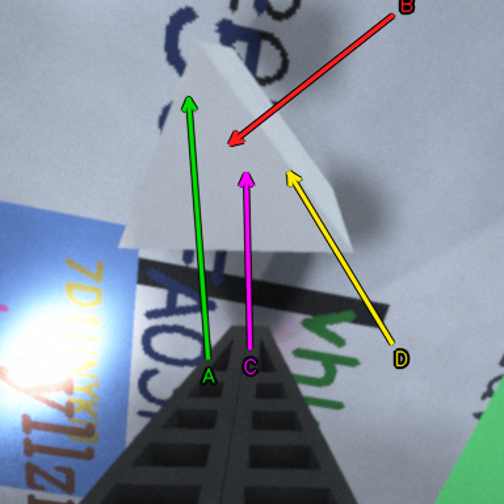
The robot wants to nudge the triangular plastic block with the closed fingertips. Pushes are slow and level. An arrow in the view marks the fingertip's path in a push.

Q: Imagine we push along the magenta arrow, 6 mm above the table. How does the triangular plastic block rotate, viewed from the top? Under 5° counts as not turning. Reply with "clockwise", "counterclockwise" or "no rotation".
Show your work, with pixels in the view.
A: The push goes from (250, 347) to (246, 174).
In the view, it goes mostly up.
The center of mass is at (238, 162). Projected to the push's height, it's at (245, 149).
The push's line passes through the center of mass.
Pushing up, through the center of mass, slides it with almost no turn.
Answer: no rotation
